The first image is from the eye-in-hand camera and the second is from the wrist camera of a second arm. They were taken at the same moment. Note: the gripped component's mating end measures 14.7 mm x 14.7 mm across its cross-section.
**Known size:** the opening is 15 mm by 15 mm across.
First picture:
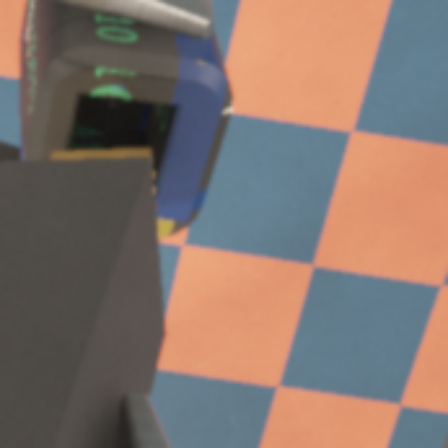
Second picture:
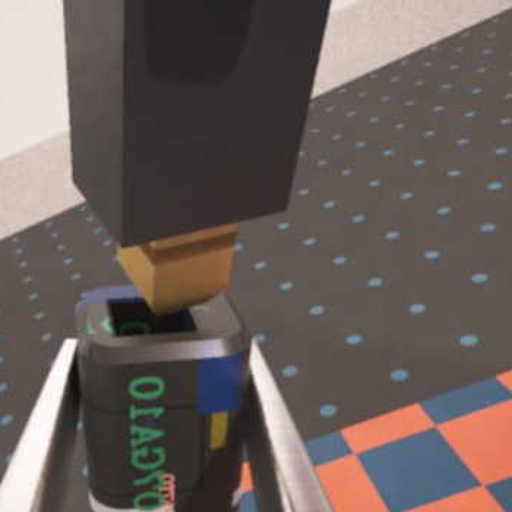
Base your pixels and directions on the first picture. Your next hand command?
Swing the gripped component's rear end 14 degrees to the right and 4 degrees further from the camera, pivoting on its tip. Twist it 18 degrees clockwise, as seen from its rear end. Shift the gripped component 1.5 mm to the right and 3.0 mm nearer to the camera. Then push it straight in.
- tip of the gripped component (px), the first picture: x=112, y=180
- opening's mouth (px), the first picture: x=118, y=146
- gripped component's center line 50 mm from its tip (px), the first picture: x=35, y=384
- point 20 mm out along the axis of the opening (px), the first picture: x=127, y=218
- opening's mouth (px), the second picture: x=152, y=314
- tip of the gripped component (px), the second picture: x=170, y=292
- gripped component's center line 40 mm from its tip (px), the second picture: x=187, y=67
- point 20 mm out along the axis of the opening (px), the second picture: x=150, y=209
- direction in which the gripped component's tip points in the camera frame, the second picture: [-0.04, 0.72, 0.69]
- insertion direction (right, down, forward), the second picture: [0.01, 0.87, 0.49]
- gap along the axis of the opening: 4.4 mm
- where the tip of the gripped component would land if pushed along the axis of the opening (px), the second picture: x=170, y=314
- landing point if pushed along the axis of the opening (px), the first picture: x=110, y=165
